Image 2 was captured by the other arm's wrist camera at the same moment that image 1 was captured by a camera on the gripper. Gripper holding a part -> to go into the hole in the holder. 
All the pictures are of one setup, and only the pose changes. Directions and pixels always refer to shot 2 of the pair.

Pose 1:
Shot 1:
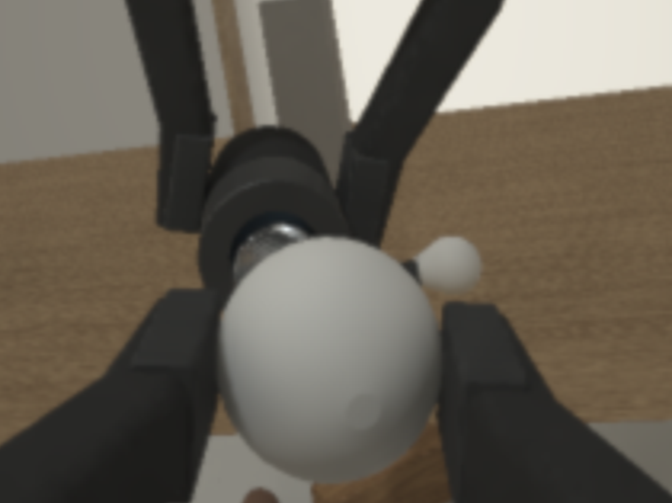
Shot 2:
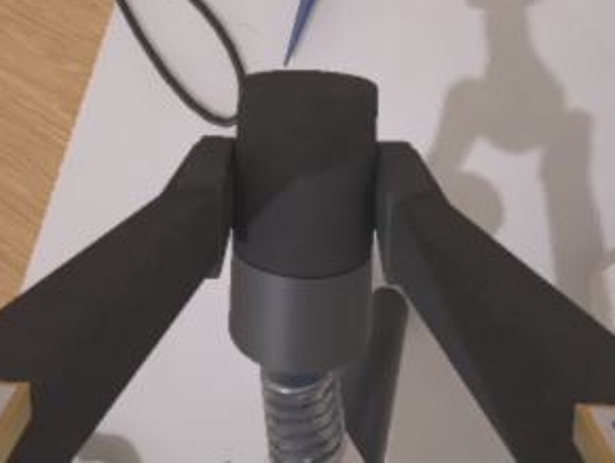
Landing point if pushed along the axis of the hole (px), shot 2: (298, 326)

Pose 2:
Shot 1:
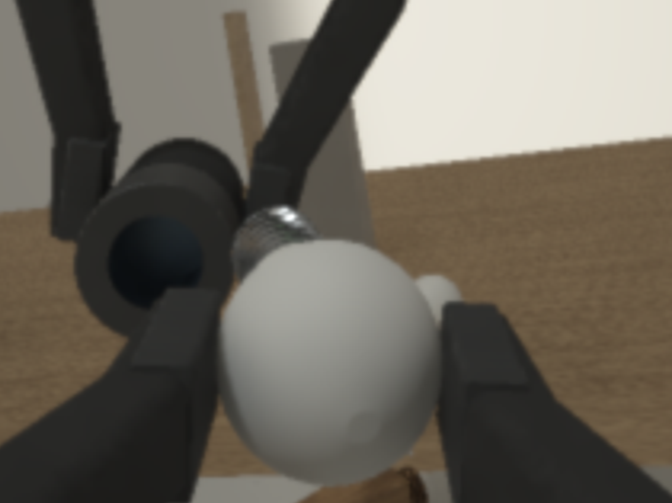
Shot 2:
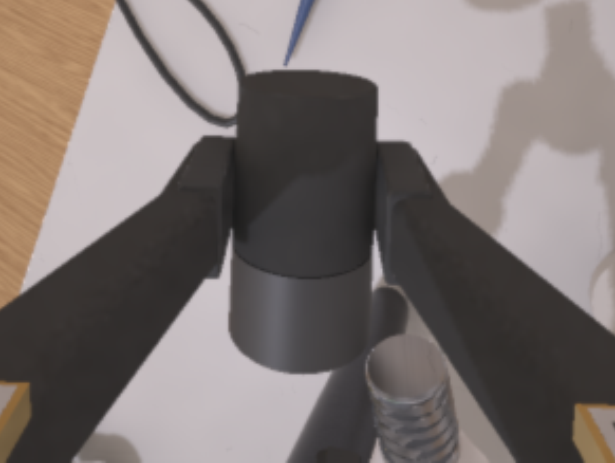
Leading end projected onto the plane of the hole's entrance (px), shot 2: (405, 351)

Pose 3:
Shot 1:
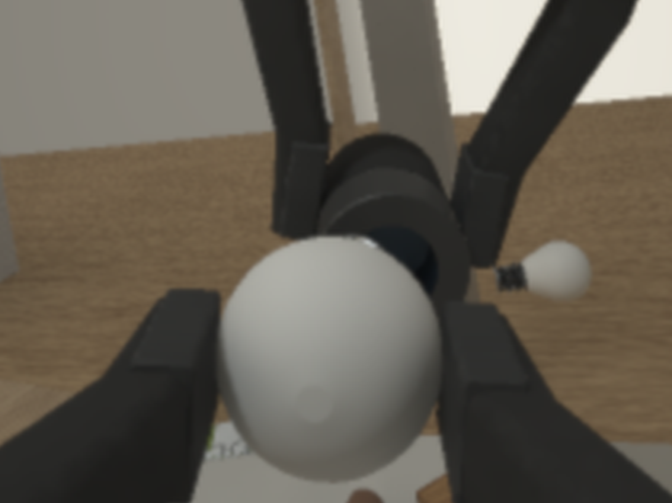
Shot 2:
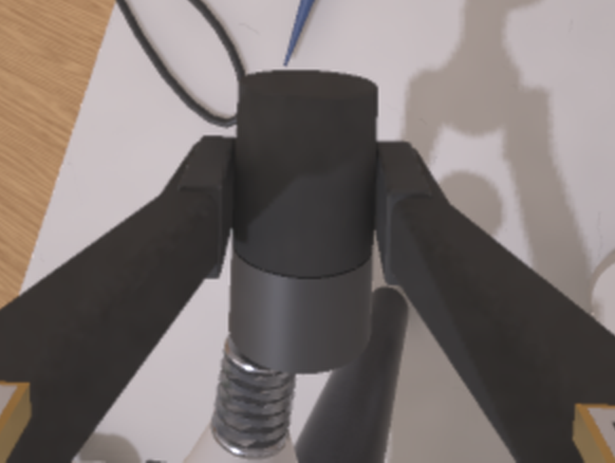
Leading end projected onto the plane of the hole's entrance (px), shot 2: (263, 321)
